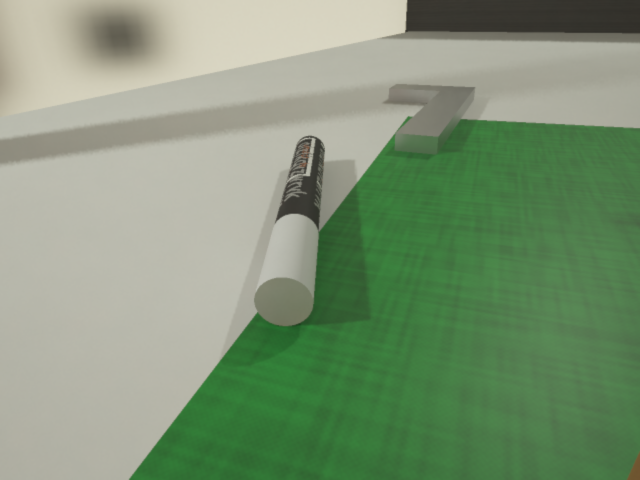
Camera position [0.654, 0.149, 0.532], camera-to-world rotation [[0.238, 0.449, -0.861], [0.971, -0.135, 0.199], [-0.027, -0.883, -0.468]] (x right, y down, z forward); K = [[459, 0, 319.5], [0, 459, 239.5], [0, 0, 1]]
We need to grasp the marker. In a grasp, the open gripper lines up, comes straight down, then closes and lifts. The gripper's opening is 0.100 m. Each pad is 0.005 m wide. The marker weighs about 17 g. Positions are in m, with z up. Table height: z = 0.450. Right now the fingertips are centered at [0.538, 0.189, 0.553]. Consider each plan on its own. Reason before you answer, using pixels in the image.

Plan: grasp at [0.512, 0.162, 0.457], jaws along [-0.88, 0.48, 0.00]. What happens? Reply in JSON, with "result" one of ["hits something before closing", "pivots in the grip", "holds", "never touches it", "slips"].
Open fingertips: [191, 333] and [303, 189]
Their height above the table: 0.007 m
Way in: a finger hits the marker at [304, 164].
Answer: {"result": "hits something before closing"}

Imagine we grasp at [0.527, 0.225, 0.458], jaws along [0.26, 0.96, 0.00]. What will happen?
Open fingertips: [305, 236] and [597, 232]
Their height above the table: 0.008 m
Way in: a finger hits the marker at [293, 220].
Answer: A finger hits the marker on the way in.
